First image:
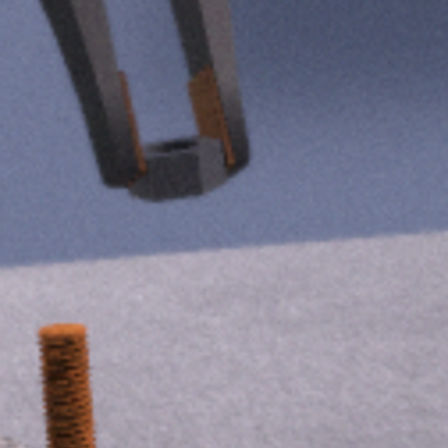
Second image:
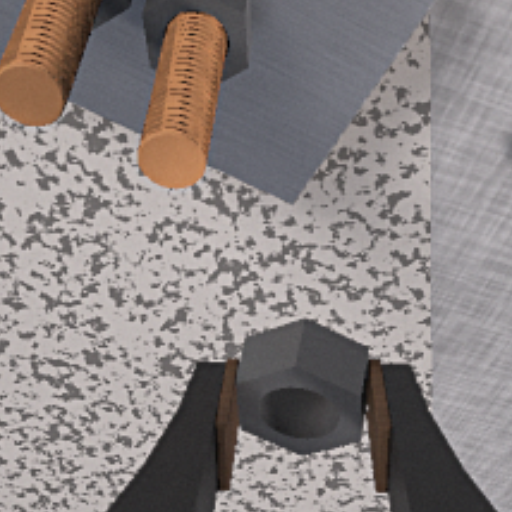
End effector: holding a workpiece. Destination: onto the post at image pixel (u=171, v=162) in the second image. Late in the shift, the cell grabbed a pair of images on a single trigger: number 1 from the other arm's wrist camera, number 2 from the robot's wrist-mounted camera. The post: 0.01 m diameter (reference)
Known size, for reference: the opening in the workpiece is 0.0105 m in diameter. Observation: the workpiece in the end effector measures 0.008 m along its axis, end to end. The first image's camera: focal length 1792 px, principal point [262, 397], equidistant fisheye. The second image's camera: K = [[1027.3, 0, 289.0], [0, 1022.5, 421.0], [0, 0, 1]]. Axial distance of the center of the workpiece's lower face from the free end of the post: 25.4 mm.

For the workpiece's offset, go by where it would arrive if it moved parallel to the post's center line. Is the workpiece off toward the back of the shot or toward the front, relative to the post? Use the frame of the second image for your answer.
Toward the back
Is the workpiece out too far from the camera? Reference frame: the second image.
Yes
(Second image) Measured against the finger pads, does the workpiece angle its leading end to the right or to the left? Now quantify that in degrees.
right, 8°
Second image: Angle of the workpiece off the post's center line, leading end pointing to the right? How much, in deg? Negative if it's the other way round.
6
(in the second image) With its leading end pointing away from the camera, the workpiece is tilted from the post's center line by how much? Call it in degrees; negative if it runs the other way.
-2
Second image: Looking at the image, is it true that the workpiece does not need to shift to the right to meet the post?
Yes
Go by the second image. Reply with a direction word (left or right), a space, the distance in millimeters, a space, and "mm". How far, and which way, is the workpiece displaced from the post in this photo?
right 21.8 mm
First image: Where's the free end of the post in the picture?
[61, 328]
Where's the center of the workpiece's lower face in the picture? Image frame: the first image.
[178, 190]
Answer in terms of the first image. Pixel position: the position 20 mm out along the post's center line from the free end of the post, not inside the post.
[54, 225]
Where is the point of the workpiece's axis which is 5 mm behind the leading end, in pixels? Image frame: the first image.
[174, 164]
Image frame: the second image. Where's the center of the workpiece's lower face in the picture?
[308, 364]
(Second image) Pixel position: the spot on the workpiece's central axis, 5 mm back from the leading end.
[302, 392]
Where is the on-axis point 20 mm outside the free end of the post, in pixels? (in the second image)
[151, 258]
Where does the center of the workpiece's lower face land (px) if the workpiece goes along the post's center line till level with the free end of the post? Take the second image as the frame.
[315, 237]
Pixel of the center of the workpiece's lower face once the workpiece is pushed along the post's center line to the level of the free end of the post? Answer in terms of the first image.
[186, 322]
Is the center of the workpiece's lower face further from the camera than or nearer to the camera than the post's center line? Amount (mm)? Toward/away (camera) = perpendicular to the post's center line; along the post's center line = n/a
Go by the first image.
nearer, 3.1 mm
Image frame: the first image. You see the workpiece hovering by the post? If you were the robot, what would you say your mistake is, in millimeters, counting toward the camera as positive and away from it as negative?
+3.1 mm
